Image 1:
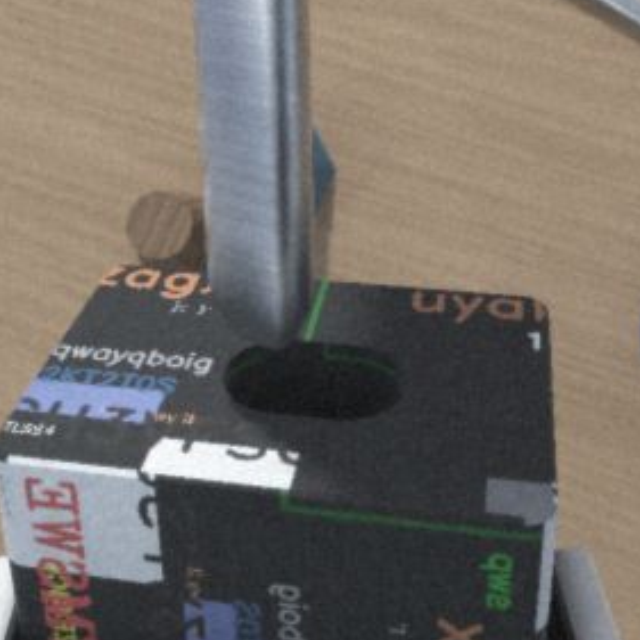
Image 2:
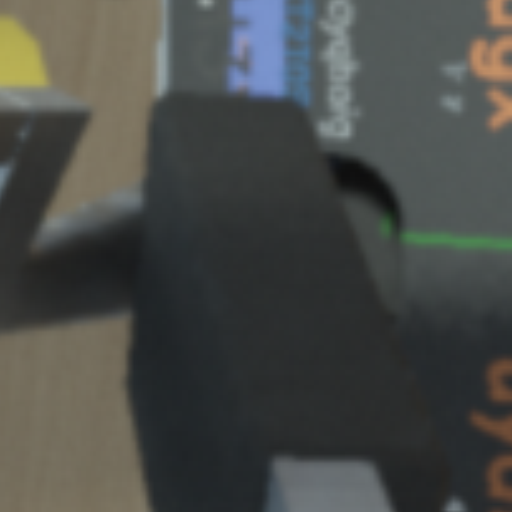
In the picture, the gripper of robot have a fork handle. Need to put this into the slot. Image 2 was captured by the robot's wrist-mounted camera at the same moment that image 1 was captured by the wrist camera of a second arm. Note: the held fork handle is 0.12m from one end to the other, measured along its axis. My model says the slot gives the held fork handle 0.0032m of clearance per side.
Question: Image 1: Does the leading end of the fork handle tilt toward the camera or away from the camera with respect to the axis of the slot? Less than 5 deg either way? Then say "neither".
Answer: neither
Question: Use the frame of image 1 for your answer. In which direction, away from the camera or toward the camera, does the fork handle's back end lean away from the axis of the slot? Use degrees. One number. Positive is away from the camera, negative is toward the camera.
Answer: +1
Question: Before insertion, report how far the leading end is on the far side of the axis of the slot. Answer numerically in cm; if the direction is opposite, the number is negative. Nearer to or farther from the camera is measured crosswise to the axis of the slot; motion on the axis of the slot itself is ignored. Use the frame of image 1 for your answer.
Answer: -0.28
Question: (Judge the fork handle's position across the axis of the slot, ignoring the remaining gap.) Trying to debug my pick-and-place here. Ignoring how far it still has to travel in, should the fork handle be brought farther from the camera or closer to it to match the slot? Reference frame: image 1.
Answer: Farther
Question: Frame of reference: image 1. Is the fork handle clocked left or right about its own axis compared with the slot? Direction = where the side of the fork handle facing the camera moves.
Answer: Left
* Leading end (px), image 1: [262, 334]
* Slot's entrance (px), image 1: [313, 377]
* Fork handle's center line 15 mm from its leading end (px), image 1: [255, 165]
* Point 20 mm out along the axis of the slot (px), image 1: [309, 166]
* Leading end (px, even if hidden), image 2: [274, 209]
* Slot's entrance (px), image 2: [333, 252]
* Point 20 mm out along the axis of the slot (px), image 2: [294, 269]
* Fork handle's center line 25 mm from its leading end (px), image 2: [217, 225]
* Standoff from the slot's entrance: 0.64 cm
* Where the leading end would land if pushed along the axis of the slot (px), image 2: [287, 205]
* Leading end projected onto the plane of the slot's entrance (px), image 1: [265, 399]
